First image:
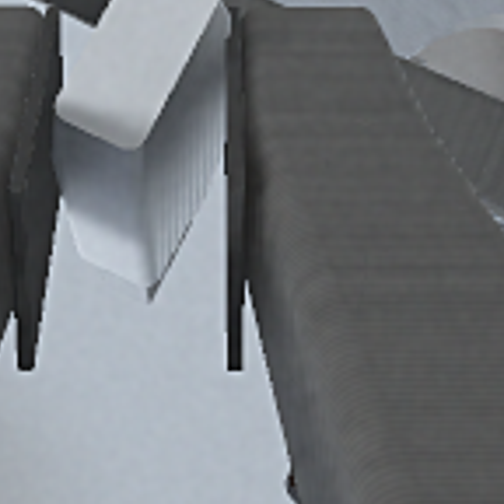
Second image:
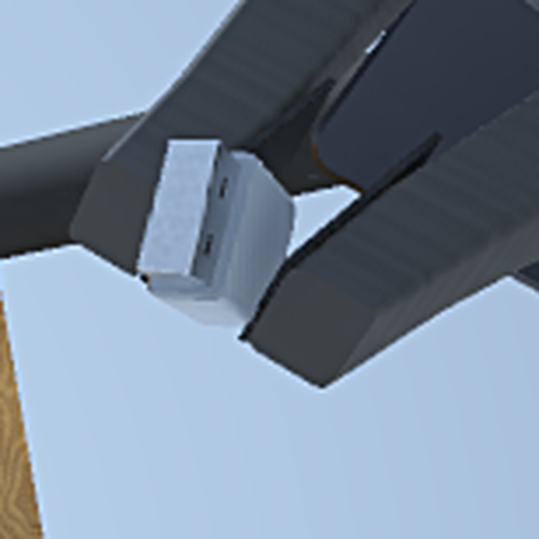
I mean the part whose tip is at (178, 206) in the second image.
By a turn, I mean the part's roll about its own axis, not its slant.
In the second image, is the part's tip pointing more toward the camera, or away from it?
toward
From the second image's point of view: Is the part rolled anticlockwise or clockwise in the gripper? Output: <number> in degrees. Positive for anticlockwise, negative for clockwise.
26
